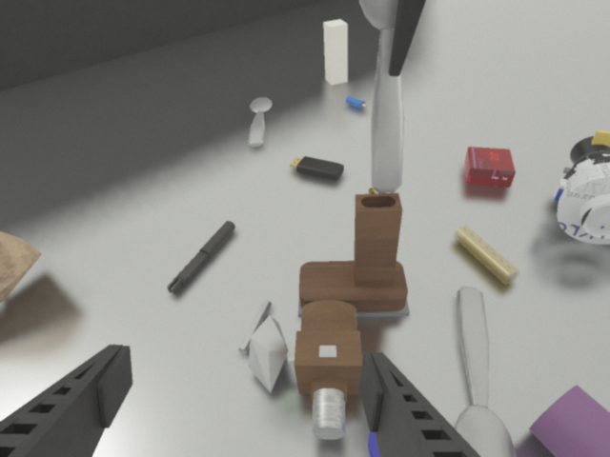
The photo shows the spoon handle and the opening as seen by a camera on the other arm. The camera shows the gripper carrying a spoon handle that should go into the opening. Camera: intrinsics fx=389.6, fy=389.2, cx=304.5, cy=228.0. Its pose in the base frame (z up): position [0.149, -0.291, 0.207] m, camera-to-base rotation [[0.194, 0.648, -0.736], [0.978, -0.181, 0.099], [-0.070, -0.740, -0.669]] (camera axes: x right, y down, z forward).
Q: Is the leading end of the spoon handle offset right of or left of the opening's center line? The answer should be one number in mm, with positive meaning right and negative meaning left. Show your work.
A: Bottom at [386, 191], opening at [378, 201]
Gap along the axis ≈ 4.2 mm
Pushed straight in, it lands at [385, 197]
Its miss has a component of 7.2 px right
Scale that way ≈ 1.88 px/mm
Offset = 7.2 / 1.88 = 3.8 mm
Answer: 3.8
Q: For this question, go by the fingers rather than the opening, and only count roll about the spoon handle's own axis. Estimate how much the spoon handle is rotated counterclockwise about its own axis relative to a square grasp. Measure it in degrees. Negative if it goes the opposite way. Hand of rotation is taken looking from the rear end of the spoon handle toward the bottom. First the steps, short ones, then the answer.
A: Across its bottom, its midline runs from [377, 191] to [395, 190]
Square in the fingers, that would run from [377, 191] to [395, 190]
So it's rolled about 0°
Answer: 0
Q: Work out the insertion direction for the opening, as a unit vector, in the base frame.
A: [0.00, 0.00, -1.00]
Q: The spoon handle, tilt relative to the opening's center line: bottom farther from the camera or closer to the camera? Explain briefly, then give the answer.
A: If it were straight, the spoon handle would be seen about 53° from end-on
It's seen about 66° from end-on
Its rear end leans 66 - 53 = 13° farther from the camera, so its bottom points closer to the camera
Answer: Closer
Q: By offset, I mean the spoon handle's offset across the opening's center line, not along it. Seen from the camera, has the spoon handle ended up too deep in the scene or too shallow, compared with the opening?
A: Too deep
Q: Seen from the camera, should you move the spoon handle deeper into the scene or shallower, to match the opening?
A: Shallower
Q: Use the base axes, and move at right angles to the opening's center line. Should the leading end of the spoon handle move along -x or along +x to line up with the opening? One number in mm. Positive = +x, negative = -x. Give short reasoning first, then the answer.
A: Move right ≈ -3.8 mm, along [0.38, 0.93, 0.00]
Move farther from the camera ≈ -4.2 mm, along [-0.93, 0.38, 0.00]
x: -3.8 × 0.38 + -4.2 × -0.93 = 2.5 mm
Answer: 2.5
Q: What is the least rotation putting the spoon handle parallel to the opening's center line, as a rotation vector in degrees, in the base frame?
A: [2, 13, 0]
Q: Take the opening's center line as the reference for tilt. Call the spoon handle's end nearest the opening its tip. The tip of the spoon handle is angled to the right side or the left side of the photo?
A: It is angled to the right side.
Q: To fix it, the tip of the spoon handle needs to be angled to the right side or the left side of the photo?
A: It needs to be angled to the left side.
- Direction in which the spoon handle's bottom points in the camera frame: [0.09, 0.87, 0.48]
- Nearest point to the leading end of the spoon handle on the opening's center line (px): [378, 195]
